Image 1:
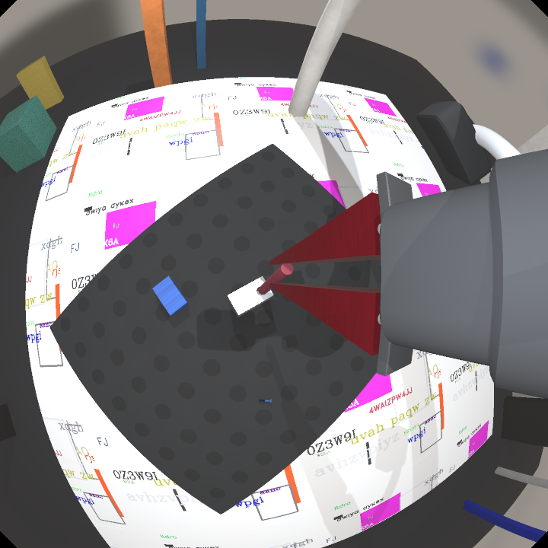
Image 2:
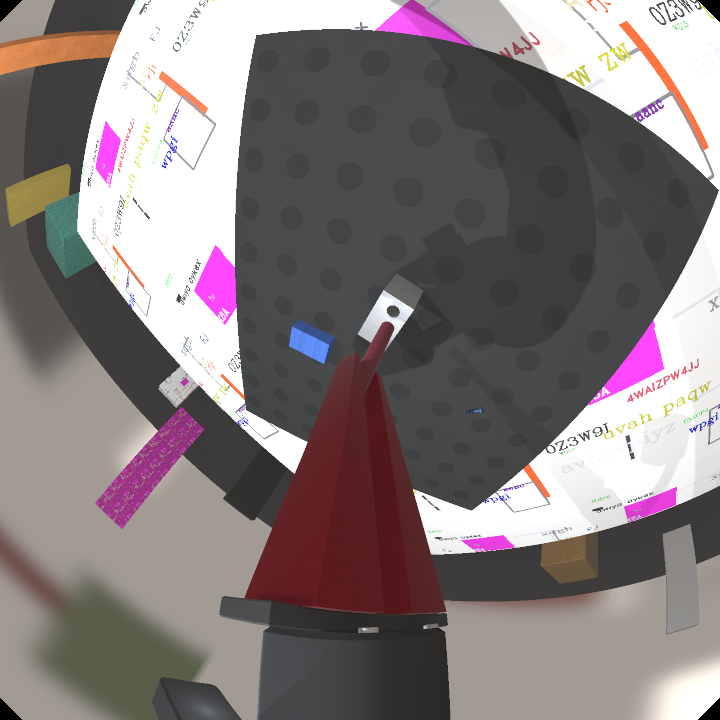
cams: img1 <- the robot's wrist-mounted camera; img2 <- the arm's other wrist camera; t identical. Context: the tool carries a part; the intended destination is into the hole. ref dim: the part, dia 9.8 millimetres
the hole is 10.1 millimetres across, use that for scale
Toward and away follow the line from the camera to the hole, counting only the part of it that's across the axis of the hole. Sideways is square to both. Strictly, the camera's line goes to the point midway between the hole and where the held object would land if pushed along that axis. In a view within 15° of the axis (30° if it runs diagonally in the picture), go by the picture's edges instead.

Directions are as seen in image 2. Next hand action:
Tilt the part's rear end 2° left and 6° away from the camera, pivoting on its tip. Move the part 2.6 mm left and 1.7 mm toward the camera. Then push it straight in.
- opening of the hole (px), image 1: (260, 290)
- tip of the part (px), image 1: (262, 290)
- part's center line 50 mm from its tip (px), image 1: (275, 279)
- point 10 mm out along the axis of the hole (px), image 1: (261, 289)
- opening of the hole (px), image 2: (393, 311)
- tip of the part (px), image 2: (387, 327)
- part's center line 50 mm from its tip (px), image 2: (367, 367)
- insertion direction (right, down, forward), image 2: [0.36, -0.57, 0.73]
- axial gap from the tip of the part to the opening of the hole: 19.6 mm
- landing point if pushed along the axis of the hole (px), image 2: (395, 314)
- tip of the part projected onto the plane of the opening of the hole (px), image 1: (260, 293)
